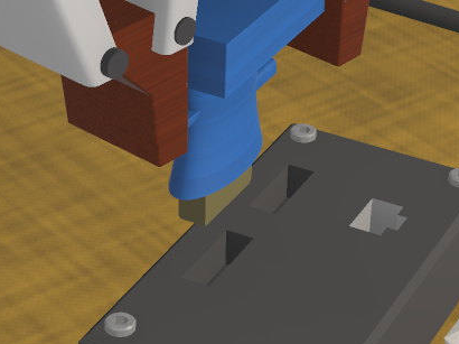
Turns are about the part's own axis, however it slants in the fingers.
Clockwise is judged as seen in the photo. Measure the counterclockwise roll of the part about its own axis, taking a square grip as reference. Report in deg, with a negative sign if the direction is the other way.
13
